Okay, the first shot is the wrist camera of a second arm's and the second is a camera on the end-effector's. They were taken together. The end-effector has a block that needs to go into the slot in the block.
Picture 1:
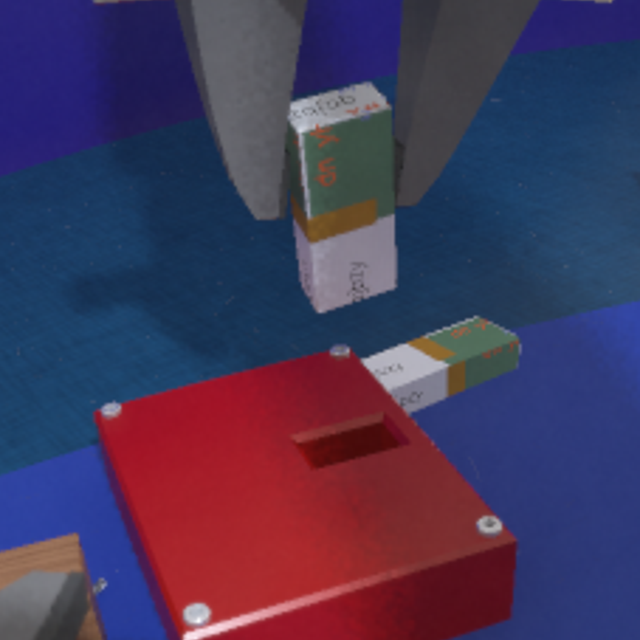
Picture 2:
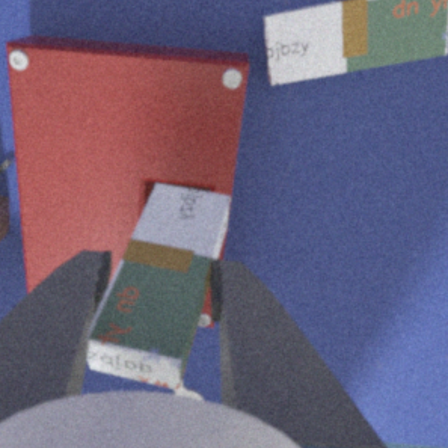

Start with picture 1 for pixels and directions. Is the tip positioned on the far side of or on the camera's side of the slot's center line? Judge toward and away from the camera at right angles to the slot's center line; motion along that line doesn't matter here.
far side
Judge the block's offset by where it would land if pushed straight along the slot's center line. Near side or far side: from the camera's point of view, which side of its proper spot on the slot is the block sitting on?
Far side
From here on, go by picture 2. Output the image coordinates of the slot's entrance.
[175, 204]
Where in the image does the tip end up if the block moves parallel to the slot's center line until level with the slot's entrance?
[199, 166]
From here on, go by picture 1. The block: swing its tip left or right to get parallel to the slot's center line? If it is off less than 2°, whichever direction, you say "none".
none
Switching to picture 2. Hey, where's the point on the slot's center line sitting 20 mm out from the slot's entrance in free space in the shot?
[170, 223]
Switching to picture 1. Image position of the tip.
[348, 287]
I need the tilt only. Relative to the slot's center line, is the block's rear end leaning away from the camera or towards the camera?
towards
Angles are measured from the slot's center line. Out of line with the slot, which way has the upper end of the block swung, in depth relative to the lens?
Toward the lens
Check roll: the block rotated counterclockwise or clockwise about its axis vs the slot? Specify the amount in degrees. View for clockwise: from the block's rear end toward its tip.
0.0°
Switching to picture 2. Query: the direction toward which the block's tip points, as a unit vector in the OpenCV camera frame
[0.26, -0.72, 0.65]
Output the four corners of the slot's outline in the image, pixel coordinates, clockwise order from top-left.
[144, 182], [210, 189], [206, 225], [142, 218]
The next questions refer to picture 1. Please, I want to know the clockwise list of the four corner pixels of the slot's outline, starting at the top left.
[297, 437], [381, 416], [403, 442], [316, 465]
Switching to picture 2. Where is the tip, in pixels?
[192, 204]
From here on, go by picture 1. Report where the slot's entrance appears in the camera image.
[349, 439]
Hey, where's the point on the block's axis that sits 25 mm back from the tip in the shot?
[343, 222]
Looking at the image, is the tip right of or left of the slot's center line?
right
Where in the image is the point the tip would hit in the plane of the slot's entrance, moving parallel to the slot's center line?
[354, 406]
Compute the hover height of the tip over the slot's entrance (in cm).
4.0
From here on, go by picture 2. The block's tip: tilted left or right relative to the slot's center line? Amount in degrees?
5.5° right
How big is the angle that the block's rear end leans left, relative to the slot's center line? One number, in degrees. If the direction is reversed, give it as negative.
5.5
